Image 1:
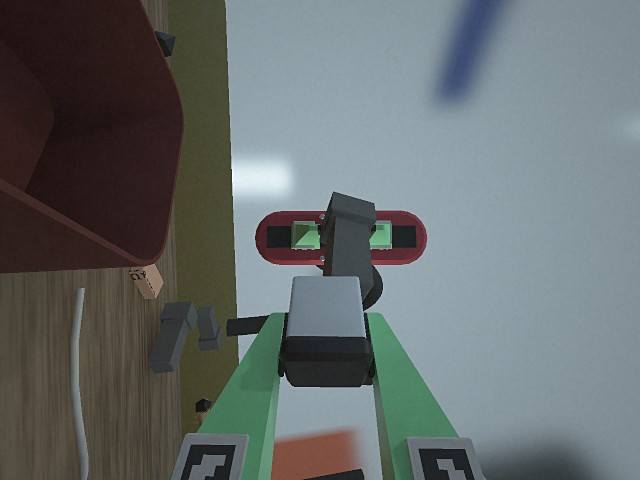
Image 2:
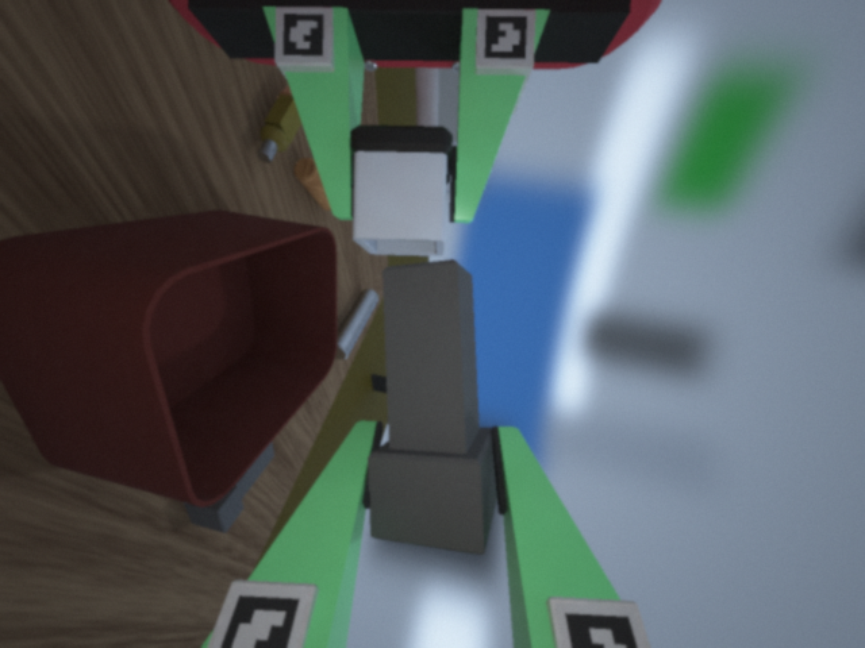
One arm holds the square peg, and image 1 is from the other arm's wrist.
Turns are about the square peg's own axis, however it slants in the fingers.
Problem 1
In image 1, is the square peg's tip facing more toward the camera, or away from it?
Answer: Toward
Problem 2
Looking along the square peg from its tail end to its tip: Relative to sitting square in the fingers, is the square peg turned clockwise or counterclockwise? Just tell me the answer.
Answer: Counterclockwise
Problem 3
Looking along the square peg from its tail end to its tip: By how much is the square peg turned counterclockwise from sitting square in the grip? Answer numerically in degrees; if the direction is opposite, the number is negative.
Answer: 16
